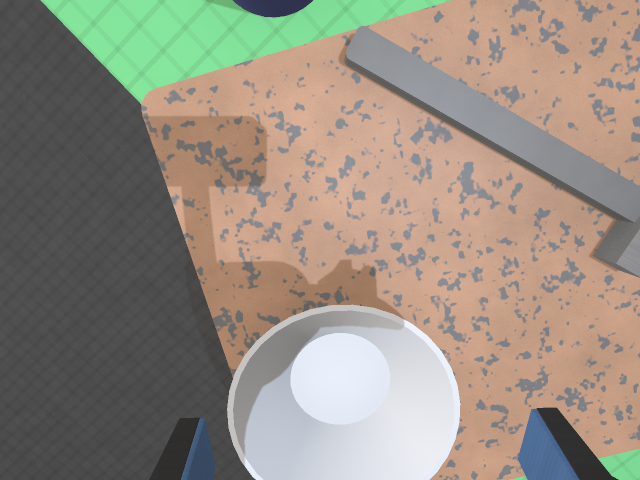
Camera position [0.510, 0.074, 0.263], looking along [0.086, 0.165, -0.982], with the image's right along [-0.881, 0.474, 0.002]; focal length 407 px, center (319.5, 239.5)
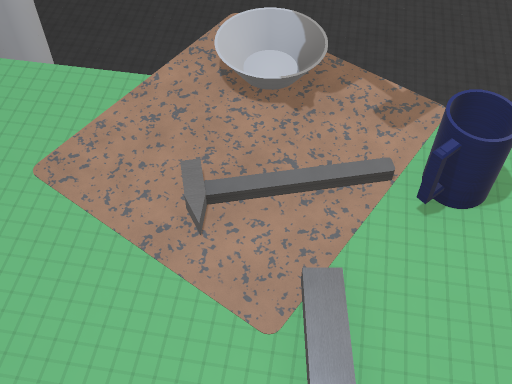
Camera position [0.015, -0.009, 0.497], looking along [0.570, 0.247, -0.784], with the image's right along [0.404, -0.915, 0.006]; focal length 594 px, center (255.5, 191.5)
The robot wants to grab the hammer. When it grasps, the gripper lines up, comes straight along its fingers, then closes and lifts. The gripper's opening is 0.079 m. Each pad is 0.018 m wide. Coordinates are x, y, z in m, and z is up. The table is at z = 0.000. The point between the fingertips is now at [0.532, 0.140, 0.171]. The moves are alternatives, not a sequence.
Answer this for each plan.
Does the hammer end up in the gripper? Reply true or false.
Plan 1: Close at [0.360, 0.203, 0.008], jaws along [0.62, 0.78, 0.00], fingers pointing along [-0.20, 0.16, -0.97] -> true
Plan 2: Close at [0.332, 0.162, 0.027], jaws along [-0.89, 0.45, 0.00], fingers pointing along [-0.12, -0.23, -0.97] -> false
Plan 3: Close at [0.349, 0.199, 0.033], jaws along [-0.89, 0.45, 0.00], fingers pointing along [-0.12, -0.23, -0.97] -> false
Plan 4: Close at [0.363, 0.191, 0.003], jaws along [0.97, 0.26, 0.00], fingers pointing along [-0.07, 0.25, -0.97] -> false
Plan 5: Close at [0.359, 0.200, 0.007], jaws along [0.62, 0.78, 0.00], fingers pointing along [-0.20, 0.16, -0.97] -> true
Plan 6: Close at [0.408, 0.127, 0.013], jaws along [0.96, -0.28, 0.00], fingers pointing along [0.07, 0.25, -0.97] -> false
